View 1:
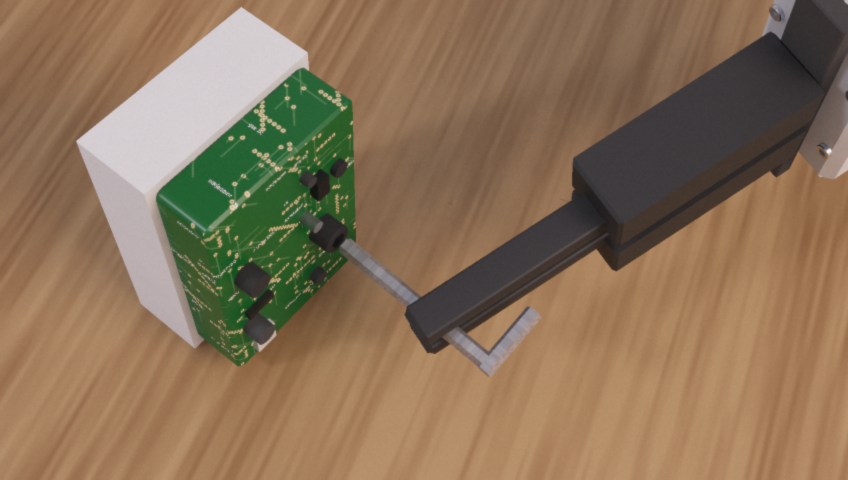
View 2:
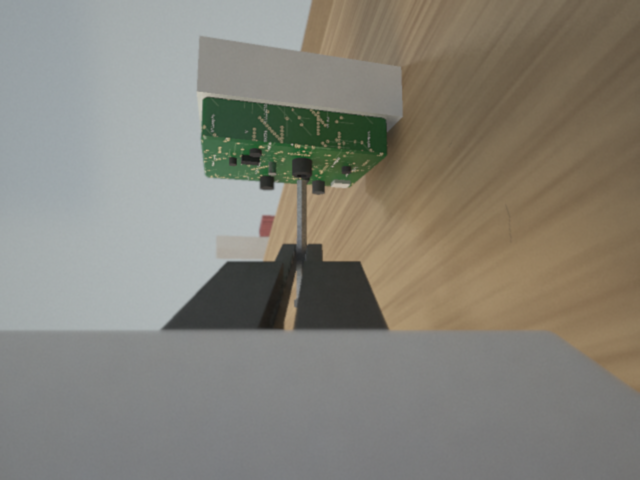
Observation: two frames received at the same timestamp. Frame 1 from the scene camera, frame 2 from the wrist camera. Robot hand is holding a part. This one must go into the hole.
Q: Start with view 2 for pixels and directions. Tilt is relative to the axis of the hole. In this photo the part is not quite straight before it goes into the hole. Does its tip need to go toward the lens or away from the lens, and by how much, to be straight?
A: Away from the lens, 2.6°
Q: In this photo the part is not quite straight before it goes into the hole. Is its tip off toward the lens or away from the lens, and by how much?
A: Toward the lens, 2.6°
